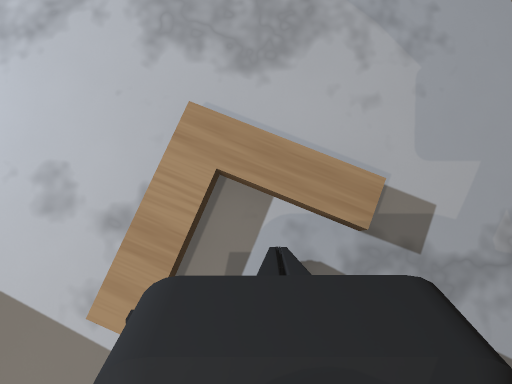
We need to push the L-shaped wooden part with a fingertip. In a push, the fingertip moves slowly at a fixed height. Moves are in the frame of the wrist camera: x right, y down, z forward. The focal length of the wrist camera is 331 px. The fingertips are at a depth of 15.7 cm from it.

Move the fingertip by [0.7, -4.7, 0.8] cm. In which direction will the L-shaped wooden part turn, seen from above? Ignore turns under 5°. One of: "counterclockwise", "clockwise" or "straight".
counterclockwise
